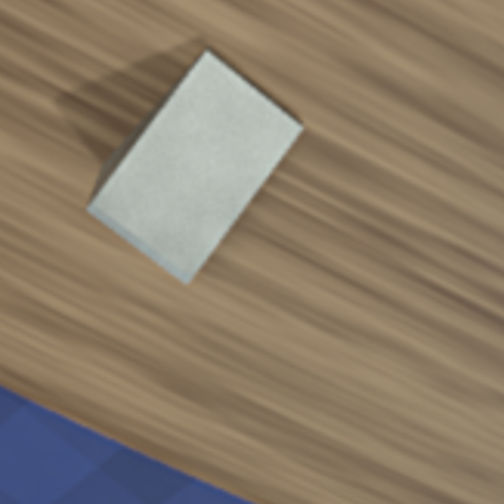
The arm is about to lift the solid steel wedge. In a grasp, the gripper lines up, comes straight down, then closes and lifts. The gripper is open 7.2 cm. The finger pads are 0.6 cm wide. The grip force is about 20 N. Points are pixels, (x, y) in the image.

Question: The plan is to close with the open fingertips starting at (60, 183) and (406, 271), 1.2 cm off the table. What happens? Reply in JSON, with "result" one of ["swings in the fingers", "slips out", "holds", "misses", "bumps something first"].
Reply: {"result": "holds"}
